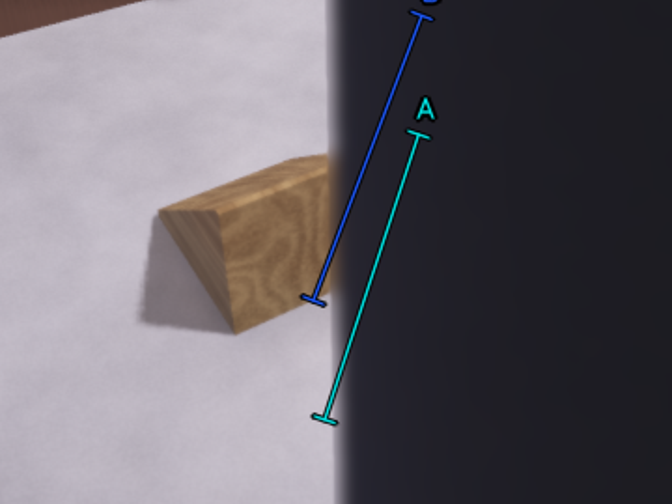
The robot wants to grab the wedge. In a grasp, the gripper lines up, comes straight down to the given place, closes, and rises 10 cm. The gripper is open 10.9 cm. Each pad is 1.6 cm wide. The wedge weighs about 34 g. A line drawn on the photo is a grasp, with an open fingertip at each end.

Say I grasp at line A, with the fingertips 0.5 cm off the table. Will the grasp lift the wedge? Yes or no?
No
